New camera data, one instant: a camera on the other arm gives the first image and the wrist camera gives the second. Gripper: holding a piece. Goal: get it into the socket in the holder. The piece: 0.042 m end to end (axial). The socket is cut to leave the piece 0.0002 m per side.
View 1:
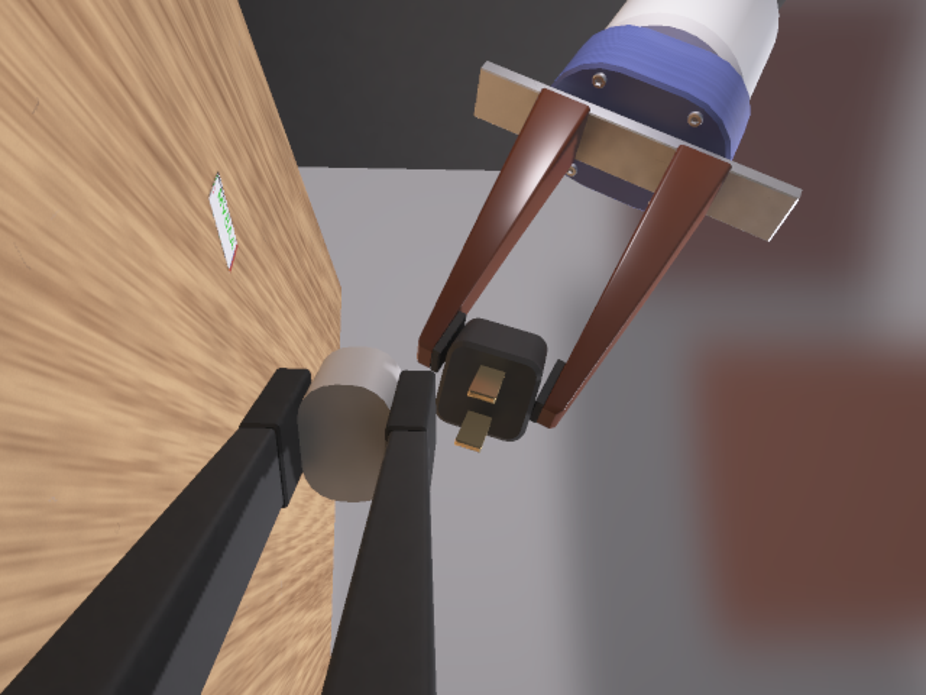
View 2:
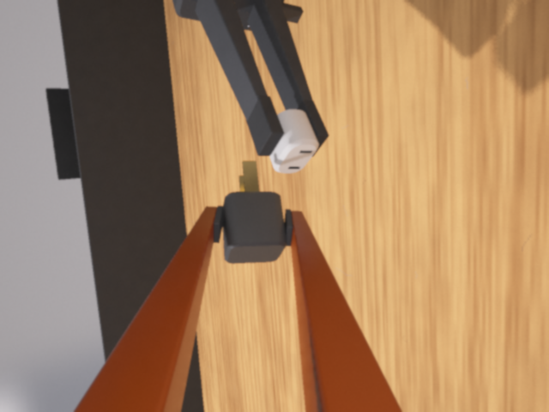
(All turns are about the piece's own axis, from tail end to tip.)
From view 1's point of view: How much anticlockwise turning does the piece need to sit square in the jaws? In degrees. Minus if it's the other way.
-7
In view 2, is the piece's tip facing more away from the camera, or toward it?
Away
